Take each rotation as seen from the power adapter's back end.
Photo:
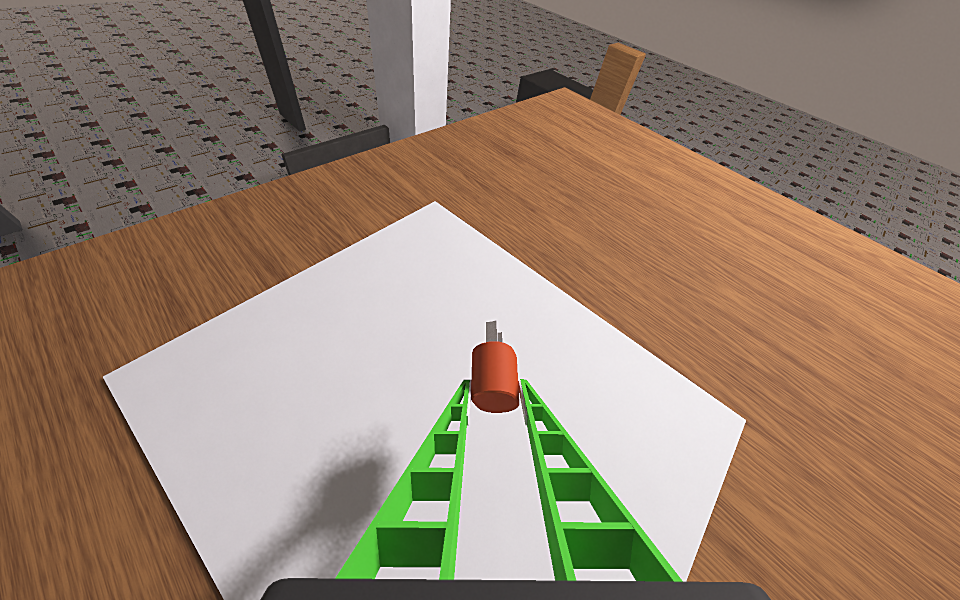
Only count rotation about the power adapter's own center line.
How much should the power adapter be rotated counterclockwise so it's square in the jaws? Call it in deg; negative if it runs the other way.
-16
